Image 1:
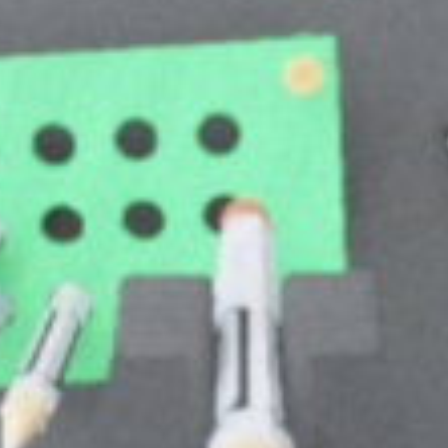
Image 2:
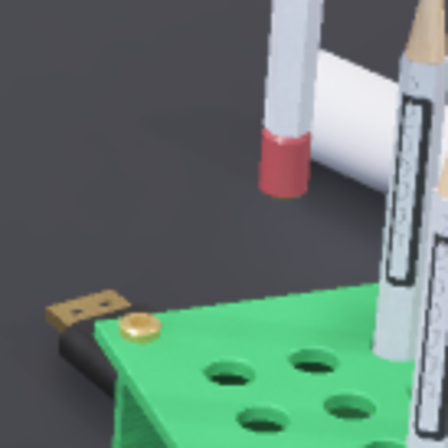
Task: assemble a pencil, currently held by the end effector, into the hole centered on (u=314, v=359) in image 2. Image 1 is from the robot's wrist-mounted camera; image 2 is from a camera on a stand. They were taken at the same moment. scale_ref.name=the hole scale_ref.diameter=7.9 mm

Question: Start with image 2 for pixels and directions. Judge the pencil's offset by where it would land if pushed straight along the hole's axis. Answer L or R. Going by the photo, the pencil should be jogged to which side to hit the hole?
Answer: R

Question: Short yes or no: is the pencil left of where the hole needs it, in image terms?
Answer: Yes

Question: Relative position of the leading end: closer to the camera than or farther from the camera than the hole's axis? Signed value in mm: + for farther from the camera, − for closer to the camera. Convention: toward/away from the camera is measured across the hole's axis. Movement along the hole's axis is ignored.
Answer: 1

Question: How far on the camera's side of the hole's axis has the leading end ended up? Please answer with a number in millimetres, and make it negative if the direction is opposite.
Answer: -1
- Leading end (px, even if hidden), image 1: (247,219)
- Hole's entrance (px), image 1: (225,216)
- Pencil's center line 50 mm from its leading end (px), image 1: (248,321)
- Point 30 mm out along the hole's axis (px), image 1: (222,263)
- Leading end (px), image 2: (282,192)
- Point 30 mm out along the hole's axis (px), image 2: (329,184)
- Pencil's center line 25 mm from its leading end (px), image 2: (294,40)
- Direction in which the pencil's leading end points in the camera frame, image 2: [-0.08, 0.91, 0.40]
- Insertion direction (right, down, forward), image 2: [-0.08, 0.91, 0.40]
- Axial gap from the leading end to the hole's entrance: 27 mm
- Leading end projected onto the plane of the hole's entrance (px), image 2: (270,351)
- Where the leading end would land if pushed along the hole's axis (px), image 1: (246,181)
